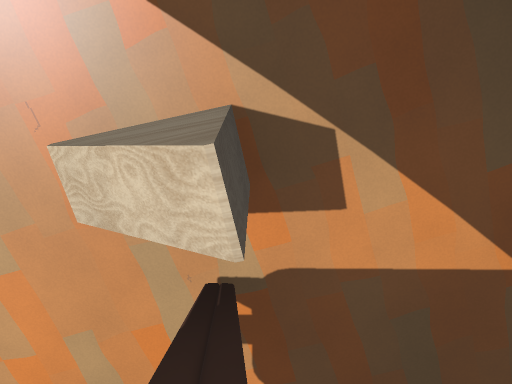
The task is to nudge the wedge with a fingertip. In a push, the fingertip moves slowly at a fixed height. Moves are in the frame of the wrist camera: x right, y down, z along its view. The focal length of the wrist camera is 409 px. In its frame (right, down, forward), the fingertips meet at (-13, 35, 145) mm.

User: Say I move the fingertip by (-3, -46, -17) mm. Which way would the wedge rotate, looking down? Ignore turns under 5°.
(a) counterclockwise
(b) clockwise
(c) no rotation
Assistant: a

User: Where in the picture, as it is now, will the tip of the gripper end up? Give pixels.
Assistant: (205, 156)

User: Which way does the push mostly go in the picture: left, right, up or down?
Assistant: up

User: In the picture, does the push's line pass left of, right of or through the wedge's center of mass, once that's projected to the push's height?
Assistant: Right of it
